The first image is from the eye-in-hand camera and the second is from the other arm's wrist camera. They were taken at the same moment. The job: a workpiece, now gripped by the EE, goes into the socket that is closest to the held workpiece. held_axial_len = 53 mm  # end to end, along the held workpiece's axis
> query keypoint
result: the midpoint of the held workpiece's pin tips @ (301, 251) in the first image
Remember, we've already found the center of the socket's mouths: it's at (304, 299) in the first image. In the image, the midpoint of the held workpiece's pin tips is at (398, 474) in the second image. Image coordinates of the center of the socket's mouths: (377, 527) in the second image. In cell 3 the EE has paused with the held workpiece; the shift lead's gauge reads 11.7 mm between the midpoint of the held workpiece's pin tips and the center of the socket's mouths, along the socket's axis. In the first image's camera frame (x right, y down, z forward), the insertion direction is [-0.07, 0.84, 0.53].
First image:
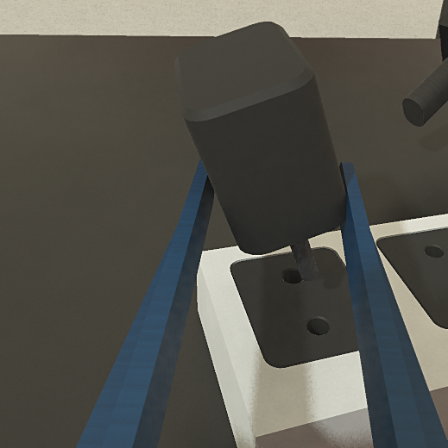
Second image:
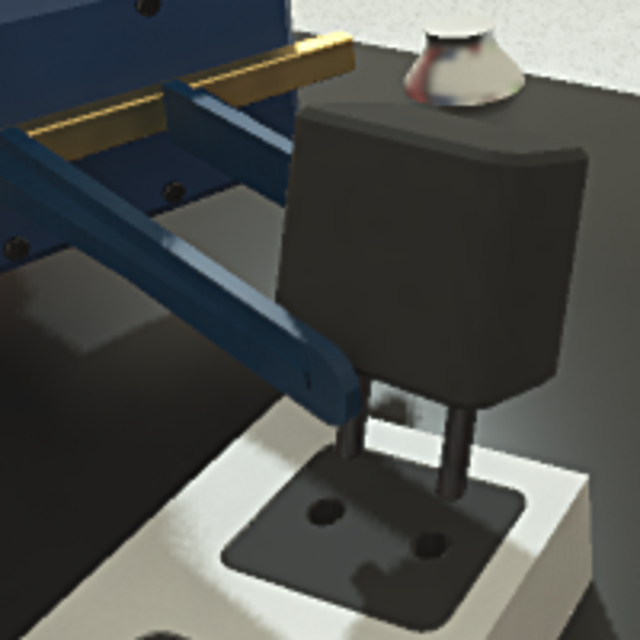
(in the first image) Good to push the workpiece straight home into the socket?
Not yet. Tilt the workpiece's top 19 deg right and 5 deg to the far side, pivoting on its lower end. Turn it 6 deg counterclockwise, as seen from its top. Move the workpiece 2.2 mm right and 4.5 mm to the near side. Then guide it straight in.
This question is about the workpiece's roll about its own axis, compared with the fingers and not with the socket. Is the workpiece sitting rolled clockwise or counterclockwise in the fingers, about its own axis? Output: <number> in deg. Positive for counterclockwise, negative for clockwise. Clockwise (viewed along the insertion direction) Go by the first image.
13
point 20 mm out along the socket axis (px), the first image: (311, 236)
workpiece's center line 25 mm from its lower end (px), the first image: (273, 171)
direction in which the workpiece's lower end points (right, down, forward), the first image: [0.25, 0.78, 0.57]
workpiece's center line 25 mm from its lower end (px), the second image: (419, 312)
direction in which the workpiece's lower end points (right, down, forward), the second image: [-0.15, 0.98, 0.15]
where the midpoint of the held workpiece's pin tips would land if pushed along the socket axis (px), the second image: (405, 534)
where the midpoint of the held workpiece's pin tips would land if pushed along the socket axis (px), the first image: (297, 286)
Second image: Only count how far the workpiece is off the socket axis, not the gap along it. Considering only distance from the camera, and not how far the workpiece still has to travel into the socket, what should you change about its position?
Move it farther from the camera
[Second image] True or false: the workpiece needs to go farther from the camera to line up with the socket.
True
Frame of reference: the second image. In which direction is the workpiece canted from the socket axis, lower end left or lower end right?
left
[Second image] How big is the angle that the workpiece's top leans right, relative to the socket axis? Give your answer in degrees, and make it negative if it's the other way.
14
